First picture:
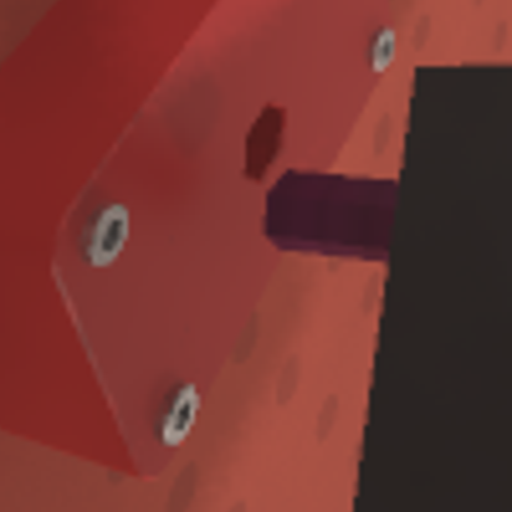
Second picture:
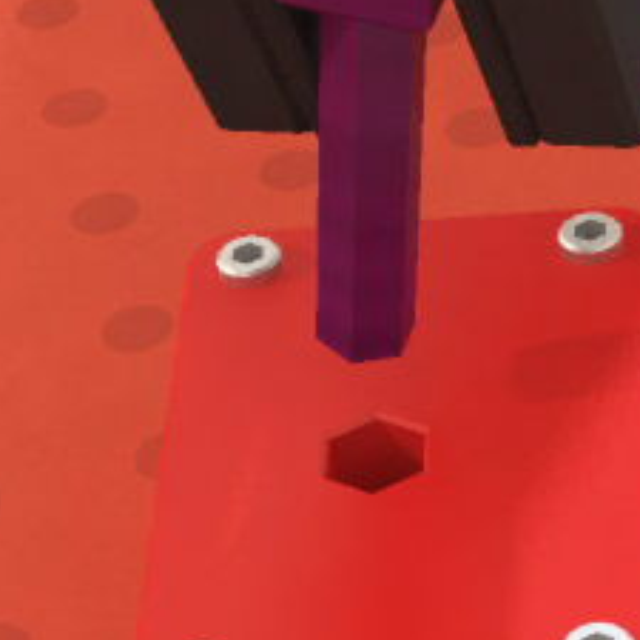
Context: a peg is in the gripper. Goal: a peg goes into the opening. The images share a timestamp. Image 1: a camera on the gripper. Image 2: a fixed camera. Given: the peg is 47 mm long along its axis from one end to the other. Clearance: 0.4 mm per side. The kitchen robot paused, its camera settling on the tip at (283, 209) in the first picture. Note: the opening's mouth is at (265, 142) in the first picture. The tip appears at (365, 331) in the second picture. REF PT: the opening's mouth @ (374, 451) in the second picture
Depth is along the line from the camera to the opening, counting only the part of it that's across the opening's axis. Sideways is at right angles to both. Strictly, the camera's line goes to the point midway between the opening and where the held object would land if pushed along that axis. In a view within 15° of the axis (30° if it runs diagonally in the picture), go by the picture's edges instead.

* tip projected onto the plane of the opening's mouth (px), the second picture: (375, 393)

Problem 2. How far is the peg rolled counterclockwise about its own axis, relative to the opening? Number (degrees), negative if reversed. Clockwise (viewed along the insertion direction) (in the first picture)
-14

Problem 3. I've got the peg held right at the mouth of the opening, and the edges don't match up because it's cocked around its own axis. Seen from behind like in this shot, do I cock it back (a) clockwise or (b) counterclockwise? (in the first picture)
b
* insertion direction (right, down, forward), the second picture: [0.06, 0.75, 0.66]
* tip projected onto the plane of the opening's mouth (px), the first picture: (233, 196)
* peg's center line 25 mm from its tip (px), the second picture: (372, 69)

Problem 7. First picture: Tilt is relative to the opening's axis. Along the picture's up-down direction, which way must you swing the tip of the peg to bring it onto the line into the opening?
Upward
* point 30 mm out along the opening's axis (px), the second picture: (321, 134)

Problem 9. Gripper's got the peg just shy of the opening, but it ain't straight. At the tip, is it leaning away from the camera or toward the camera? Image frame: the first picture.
Away

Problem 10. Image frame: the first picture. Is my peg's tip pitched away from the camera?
Yes.
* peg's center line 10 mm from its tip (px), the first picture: (362, 218)
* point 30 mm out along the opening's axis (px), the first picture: (507, 200)

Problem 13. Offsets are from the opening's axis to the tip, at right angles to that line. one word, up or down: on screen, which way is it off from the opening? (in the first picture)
down

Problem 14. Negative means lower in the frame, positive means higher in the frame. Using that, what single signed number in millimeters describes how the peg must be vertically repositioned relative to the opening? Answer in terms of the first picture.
+6.0 mm
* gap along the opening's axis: 6.3 mm

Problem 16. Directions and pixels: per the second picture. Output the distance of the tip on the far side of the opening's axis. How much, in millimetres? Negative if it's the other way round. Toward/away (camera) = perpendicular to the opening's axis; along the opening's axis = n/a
6.9

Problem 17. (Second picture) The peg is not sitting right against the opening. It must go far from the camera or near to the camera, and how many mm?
Near to the camera, by 6.9 mm.
